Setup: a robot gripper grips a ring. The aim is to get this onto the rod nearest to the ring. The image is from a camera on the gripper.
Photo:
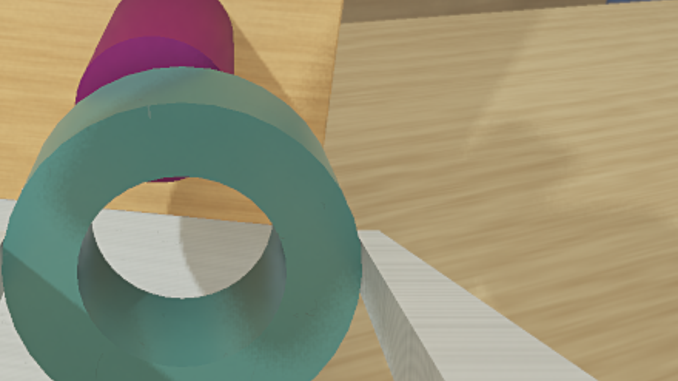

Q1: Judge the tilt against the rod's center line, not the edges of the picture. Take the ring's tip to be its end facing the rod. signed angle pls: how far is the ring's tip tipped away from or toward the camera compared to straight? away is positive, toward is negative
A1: +5°
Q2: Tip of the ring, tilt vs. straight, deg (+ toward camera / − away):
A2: -5°
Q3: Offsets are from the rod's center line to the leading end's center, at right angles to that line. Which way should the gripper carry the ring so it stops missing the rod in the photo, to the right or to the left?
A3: It should carry it to the left.
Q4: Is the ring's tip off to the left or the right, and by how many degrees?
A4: The left, 3°
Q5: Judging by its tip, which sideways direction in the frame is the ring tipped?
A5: Left
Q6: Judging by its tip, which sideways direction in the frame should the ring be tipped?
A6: Right
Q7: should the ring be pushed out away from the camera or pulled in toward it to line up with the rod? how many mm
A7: pulled in toward the camera, 12.1 mm
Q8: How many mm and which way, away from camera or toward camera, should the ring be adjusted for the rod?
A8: 12.1 mm toward the camera.
